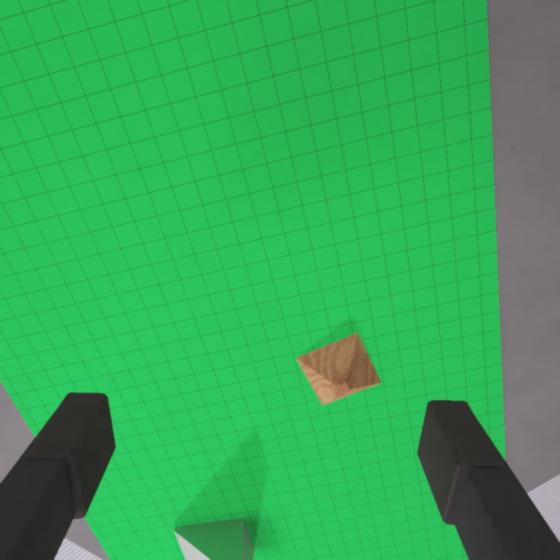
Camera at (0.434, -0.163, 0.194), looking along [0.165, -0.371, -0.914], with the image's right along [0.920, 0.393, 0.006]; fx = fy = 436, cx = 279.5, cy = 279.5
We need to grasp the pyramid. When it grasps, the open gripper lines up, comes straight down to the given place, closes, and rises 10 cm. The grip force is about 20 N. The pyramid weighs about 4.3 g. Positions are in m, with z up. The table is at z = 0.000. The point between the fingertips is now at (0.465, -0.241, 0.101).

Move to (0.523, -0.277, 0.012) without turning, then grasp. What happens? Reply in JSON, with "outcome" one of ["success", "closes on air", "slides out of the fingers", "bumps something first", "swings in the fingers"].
{"outcome": "slides out of the fingers"}

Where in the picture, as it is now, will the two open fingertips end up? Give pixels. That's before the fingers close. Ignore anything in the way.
(268, 385) and (431, 388)

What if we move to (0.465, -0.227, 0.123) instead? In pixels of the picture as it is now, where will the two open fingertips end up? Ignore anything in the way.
(95, 444) and (483, 451)

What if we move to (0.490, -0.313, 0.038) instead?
(172, 454) and (349, 458)
